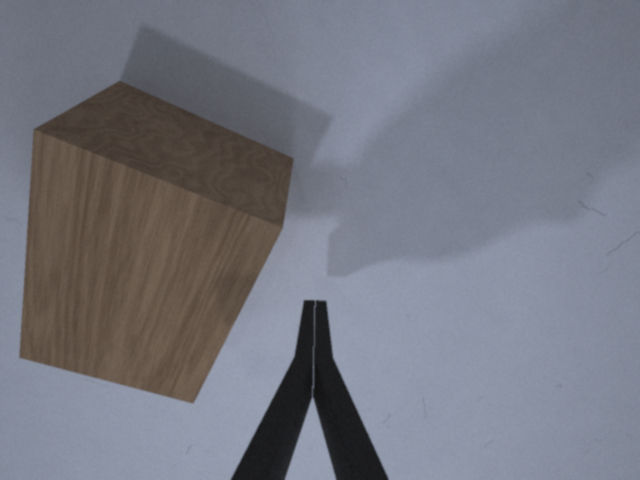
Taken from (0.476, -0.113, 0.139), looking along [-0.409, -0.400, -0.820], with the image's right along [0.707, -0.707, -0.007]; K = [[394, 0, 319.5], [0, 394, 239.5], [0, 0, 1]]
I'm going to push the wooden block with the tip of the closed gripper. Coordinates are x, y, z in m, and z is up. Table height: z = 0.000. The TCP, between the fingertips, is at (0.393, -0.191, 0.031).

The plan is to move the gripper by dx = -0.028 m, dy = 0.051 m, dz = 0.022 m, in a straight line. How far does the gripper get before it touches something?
About 0.024 m

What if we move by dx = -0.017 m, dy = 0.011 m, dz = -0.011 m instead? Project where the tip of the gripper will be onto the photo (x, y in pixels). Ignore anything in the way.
(266, 309)

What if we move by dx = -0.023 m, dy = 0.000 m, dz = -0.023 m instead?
(281, 308)

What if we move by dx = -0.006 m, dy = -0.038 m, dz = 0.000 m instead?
(366, 372)

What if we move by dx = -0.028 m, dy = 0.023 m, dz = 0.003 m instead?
(222, 333)
